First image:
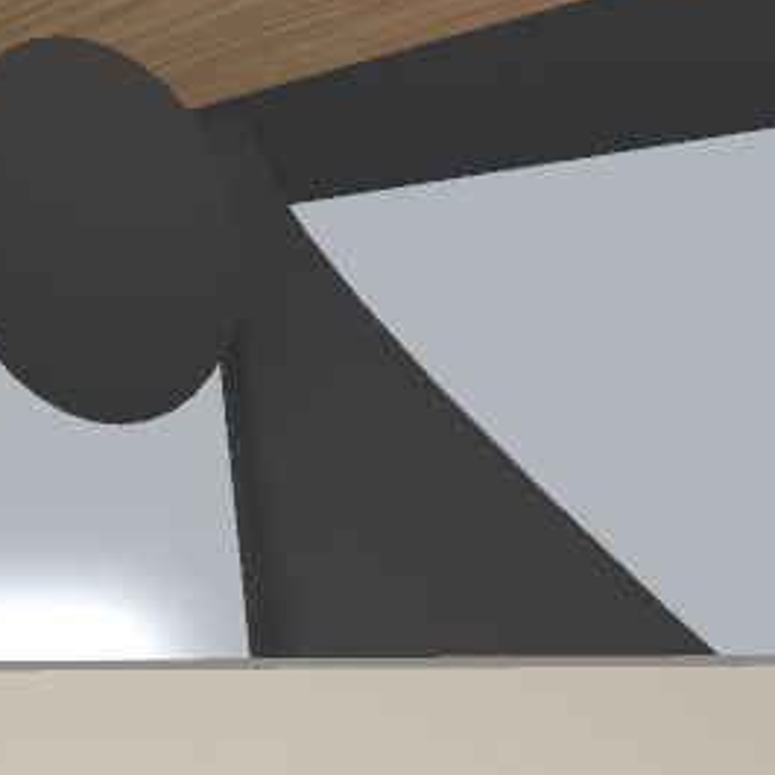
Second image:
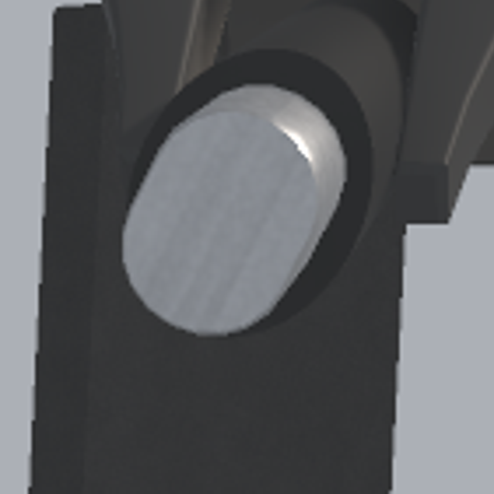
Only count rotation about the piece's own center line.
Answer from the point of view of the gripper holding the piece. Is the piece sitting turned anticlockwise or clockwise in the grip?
anticlockwise

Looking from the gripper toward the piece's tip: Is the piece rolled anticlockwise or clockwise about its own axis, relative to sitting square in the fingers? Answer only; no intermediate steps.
anticlockwise
